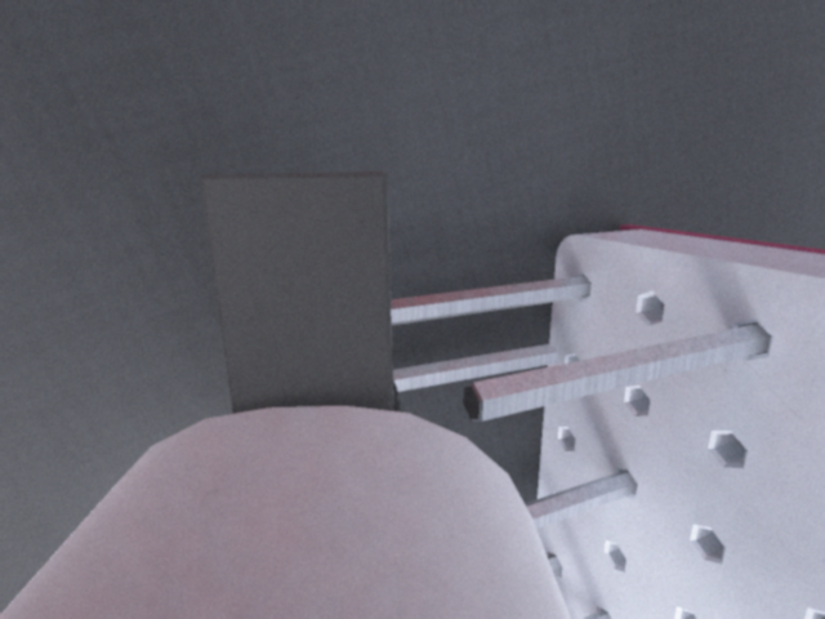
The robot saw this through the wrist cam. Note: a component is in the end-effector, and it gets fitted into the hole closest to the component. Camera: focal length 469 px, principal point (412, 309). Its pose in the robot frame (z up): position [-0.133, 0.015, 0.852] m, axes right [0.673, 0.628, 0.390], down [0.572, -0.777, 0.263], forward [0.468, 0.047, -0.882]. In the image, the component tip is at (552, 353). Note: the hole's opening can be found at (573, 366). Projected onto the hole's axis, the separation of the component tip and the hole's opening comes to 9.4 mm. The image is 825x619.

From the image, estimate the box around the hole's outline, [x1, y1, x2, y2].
[565, 356, 581, 377]
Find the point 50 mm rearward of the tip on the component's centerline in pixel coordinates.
(409, 378)
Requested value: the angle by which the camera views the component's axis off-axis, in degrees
55°
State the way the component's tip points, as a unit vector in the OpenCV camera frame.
[0.94, -0.11, 0.33]
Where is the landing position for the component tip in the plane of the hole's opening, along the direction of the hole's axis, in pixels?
(574, 349)
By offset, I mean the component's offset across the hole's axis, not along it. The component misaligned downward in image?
No
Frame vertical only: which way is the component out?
Toward the top
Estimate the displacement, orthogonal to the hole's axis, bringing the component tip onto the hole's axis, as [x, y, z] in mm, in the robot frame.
[4.4, -4.6, 0.0]
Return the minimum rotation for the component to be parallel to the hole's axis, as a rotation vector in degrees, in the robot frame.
[-2, 2, 0]
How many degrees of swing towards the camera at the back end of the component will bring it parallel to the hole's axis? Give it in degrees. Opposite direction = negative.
2
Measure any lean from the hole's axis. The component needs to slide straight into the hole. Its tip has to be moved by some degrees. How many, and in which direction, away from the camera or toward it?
2 degrees, away from the camera.
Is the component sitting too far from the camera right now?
No
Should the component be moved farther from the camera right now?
Yes
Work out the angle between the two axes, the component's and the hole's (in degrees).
2°
